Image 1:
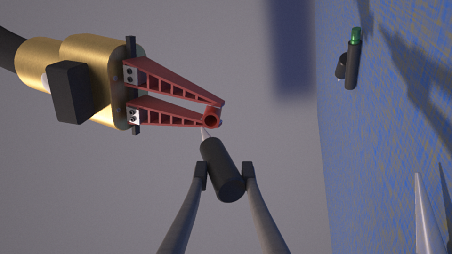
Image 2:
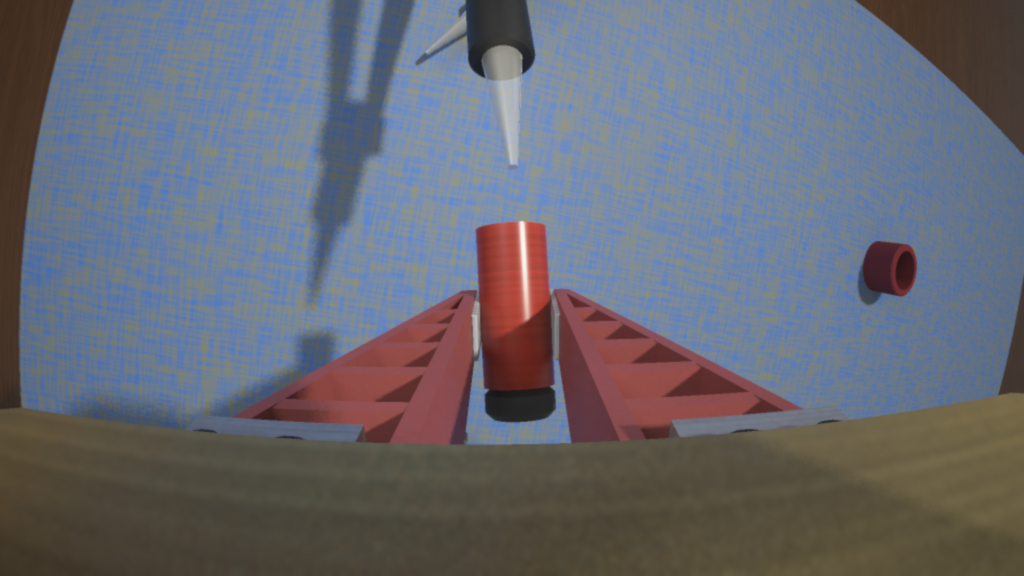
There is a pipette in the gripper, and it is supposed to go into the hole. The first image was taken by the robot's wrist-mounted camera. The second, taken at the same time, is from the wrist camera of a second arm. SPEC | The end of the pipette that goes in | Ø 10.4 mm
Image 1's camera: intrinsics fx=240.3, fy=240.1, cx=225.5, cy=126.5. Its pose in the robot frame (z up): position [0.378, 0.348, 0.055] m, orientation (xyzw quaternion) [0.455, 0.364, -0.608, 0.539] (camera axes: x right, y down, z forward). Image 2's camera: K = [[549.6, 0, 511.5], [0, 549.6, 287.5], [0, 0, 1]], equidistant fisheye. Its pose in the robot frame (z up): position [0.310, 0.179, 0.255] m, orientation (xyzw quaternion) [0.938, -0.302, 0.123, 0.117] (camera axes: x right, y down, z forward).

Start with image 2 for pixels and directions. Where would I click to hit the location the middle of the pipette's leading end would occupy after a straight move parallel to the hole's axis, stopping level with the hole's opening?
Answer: (516, 223)

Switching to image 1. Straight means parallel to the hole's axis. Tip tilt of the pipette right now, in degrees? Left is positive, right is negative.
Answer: +18°

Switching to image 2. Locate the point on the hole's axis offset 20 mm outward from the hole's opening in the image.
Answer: (506, 145)

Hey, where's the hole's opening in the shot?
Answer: (510, 228)

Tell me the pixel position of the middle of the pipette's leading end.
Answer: (513, 167)

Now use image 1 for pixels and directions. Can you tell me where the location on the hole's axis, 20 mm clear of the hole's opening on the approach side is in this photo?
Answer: (208, 130)

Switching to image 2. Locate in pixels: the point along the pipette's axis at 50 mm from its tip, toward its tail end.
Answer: (498, 23)

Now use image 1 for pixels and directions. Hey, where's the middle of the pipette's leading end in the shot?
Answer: (201, 127)

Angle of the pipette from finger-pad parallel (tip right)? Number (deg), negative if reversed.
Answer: -16

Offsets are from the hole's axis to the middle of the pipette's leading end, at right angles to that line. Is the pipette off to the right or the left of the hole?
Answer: It's off to the left.

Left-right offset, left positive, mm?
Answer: 6 mm

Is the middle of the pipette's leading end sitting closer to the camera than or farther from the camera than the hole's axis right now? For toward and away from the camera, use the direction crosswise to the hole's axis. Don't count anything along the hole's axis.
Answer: Farther

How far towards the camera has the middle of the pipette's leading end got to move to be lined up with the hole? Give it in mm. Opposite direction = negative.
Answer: 2

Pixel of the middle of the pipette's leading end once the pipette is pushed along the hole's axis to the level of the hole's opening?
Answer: (203, 121)

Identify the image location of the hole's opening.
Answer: (210, 120)

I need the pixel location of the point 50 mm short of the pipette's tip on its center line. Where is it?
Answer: (216, 158)

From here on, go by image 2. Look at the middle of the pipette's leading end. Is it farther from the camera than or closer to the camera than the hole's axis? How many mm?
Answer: Closer, 6 mm

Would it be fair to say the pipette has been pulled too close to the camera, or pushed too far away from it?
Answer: pulled
